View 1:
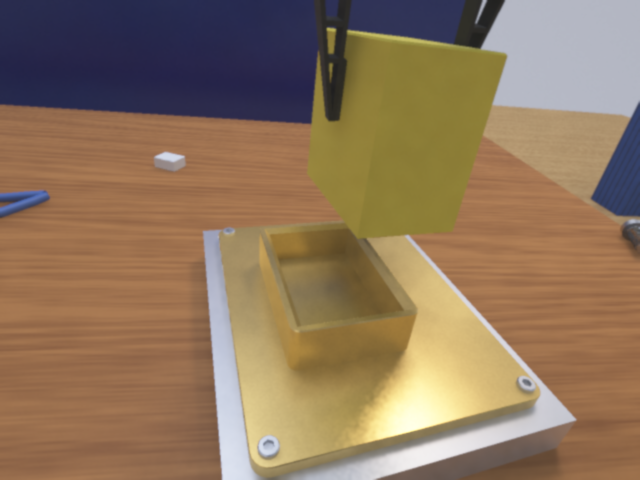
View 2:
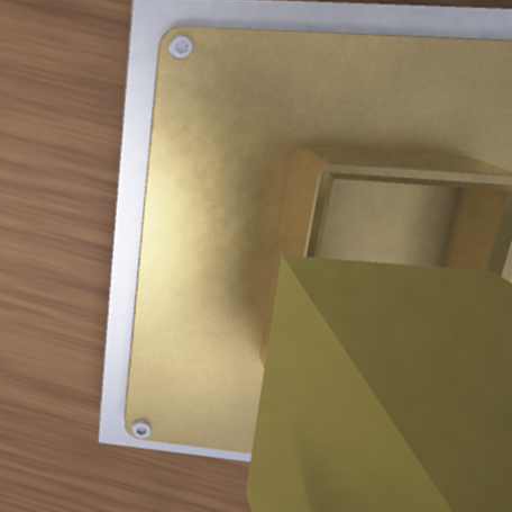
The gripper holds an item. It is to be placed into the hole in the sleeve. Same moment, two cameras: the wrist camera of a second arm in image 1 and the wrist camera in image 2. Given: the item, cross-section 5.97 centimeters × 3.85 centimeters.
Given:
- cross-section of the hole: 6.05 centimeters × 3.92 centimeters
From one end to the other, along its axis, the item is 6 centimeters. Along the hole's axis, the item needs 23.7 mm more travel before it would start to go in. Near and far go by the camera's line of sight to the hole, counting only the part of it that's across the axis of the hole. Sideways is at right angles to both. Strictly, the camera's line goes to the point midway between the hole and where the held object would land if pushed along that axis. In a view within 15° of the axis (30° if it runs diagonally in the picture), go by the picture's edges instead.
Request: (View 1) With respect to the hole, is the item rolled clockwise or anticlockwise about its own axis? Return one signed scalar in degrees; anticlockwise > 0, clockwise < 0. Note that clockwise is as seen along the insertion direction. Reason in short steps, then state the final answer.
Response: Across its leading end, its midline runs from [329, 202] to [410, 199]
Matched to the hole, that would run from [329, 201] to [410, 199]
So it's rolled about 1° anticlockwise
So: 1
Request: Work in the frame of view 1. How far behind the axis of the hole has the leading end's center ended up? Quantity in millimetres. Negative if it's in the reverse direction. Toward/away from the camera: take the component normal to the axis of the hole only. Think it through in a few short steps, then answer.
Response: View 1: leading end at [371, 200], hole at [329, 264]
View 2: leading end at [356, 389], hole at [397, 303]
Let g be the gap along the axis, d the offset away from view 1's camera, and s the offset to the right in view 1
s ≈ 13.3 mm
In view 1 it looks 28.2 mm out along the axis: 0.82 g + 0.57 d - 0.03 s = 28.2
In view 2 it looks 18.8 mm across the axis (down is positive): 0.97 d + 0.25 s = 18.8
Solving: g = 23.8 mm, d = 16.0 mm
So: 16.0
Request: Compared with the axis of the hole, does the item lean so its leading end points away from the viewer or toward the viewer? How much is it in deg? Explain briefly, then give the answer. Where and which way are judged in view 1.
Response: If it were straight, the item would be seen about 65° from end-on
It's seen about 67° from end-on
Its back end leans 67 - 65 = 2° away from the viewer, so its leading end points toward the viewer
So: 2° toward
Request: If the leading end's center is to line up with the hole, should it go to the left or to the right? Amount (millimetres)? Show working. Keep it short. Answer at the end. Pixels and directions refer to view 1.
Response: Leading end at [371, 200], hole at [329, 264]
Gap along the axis ≈ 23.7 mm
Pushed straight in, it lands at [363, 248]
Its miss has a component of 30.9 px to the right
Scale that way ≈ 2.33 px/mm
Offset = 30.9 / 2.33 = 13.3 mm
So: 13.3 mm left
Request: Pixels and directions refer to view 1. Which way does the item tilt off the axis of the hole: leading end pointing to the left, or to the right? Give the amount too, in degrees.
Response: 1° left
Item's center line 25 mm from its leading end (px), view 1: [382, 141]
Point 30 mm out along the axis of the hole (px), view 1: [337, 198]
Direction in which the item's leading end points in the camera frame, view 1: [-0.11, 0.86, 0.49]
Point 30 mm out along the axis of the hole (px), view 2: [483, 383]
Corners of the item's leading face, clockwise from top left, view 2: [283, 256], [486, 272], [422, 510], [248, 486]
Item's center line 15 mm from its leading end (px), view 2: [391, 446]
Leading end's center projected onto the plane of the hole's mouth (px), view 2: [313, 327]
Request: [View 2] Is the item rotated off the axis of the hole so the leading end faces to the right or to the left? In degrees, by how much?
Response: 2° right
